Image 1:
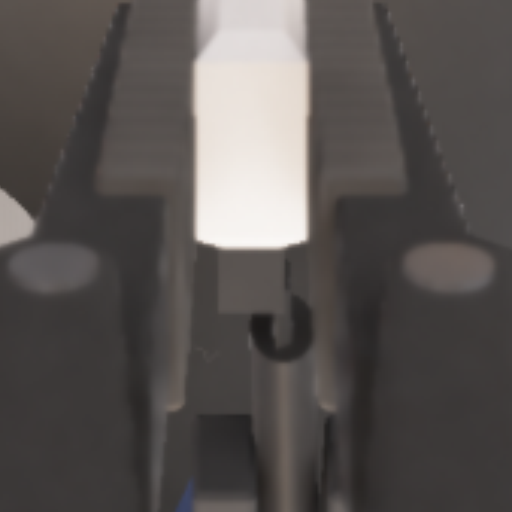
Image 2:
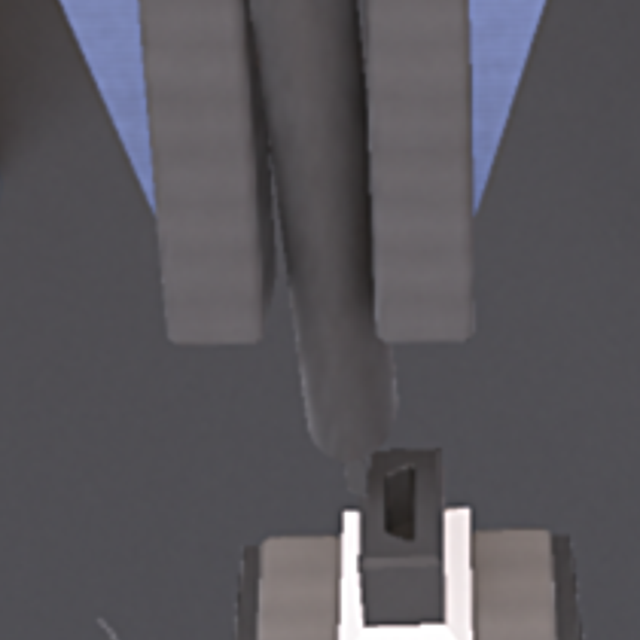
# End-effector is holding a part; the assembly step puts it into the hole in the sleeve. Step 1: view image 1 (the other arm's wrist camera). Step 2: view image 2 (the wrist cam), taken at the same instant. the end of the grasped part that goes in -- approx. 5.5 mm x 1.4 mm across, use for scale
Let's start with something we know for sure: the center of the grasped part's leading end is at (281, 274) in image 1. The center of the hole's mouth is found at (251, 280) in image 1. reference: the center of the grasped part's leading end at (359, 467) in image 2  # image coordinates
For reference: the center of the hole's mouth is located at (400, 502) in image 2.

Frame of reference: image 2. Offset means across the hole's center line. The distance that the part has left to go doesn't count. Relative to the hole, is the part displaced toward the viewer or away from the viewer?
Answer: Away from the viewer
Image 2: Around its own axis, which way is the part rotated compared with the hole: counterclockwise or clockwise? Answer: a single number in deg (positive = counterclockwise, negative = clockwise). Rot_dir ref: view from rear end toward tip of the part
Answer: -1
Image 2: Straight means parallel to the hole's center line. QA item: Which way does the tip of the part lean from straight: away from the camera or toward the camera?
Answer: The tip leans 2° toward the camera.
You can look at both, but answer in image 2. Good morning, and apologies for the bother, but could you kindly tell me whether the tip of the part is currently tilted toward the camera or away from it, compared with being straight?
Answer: Toward
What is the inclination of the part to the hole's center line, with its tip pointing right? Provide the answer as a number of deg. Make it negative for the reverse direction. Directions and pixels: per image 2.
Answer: 1
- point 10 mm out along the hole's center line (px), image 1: (251, 384)
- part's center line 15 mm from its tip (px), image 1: (284, 422)
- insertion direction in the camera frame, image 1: [0.00, -0.93, -0.36]
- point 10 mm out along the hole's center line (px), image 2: (391, 387)
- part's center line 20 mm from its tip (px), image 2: (329, 213)
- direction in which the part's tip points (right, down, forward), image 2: [0.04, 0.78, 0.63]
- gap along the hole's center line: 0.9 mm
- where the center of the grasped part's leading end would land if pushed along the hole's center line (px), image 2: (360, 477)
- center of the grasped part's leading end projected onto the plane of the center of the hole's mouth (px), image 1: (281, 264)
